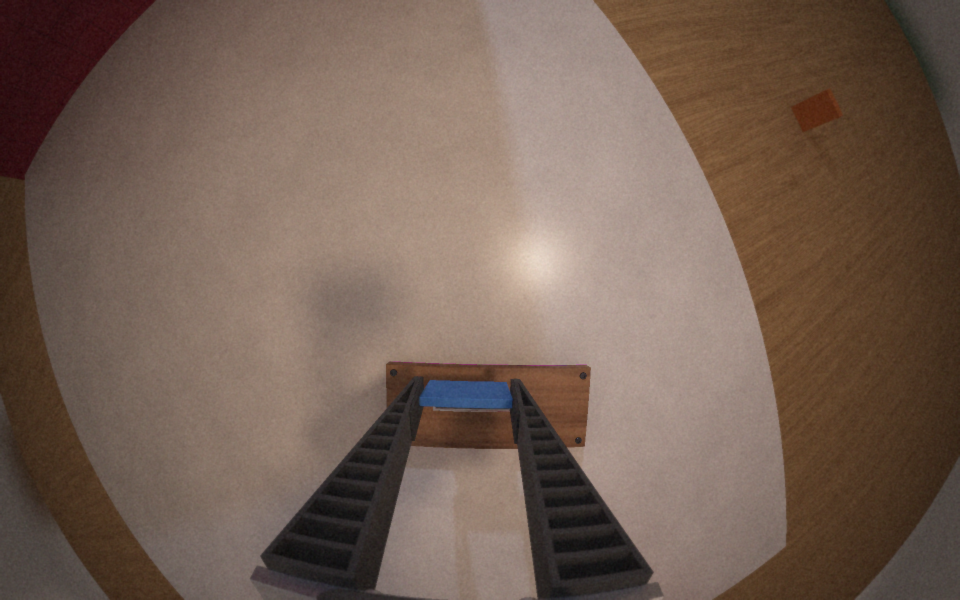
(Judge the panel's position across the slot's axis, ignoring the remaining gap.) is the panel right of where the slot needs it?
no
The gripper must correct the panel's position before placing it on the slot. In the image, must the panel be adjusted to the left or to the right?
To the right
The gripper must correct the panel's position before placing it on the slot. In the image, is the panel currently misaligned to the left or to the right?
To the left
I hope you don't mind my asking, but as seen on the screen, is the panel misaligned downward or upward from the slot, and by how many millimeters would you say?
Upward, 15.3 mm
